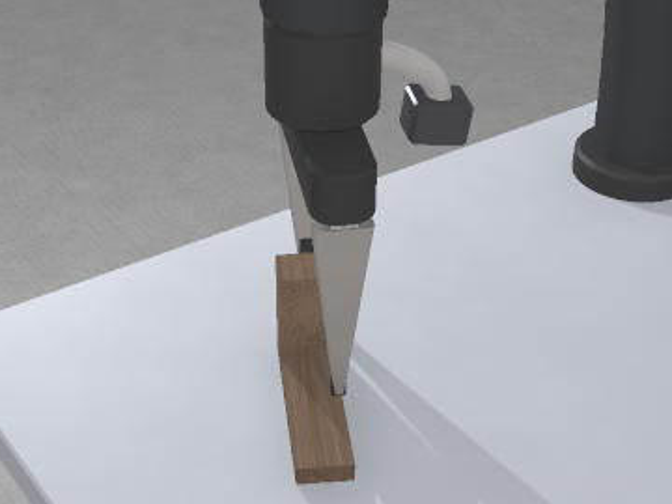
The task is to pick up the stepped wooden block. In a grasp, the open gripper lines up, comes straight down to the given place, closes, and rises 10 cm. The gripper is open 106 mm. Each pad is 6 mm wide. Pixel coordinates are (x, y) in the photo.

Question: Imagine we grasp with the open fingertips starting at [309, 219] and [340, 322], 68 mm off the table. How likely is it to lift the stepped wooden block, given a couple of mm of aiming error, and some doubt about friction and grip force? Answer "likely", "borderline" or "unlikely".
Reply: borderline
